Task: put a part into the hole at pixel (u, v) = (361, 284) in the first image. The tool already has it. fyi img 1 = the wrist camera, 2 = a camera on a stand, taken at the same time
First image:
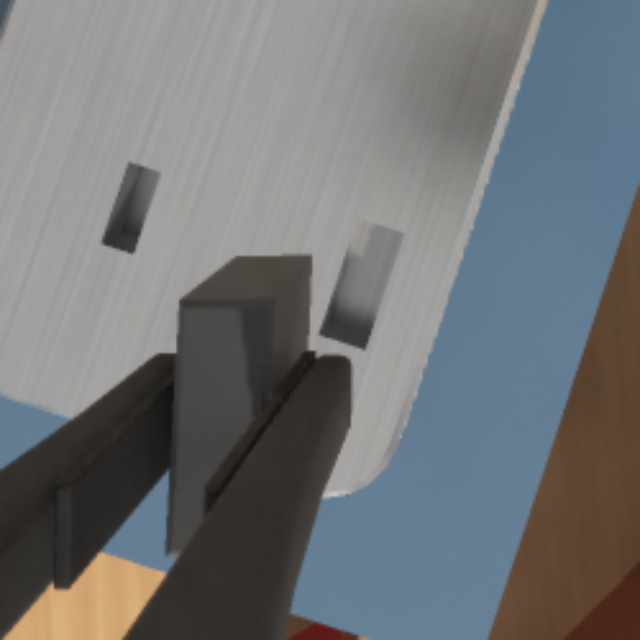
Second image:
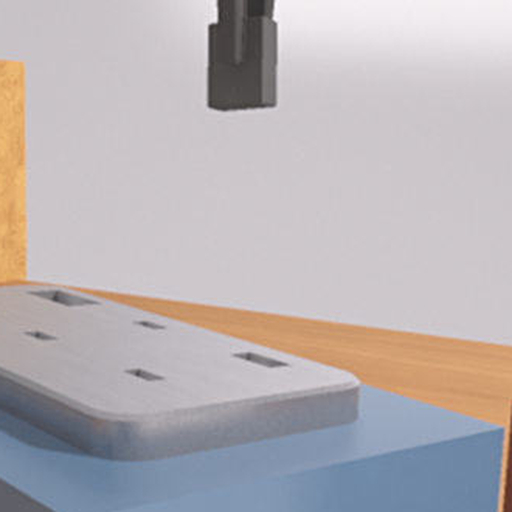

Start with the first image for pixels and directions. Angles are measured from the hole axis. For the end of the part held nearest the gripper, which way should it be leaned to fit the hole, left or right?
left
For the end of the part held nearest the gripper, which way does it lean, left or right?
right
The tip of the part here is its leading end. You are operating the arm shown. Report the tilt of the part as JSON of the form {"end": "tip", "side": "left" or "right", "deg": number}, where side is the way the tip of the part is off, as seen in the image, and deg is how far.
{"end": "tip", "side": "left", "deg": 7}
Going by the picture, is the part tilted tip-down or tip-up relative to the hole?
tip-down
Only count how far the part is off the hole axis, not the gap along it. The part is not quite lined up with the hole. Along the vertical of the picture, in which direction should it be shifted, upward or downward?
Downward
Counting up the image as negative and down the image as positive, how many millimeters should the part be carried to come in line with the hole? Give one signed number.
+12.6 mm
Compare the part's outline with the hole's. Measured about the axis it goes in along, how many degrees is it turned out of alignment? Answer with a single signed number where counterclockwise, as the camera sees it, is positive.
+17 degrees
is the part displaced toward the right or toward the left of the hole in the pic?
toward the right
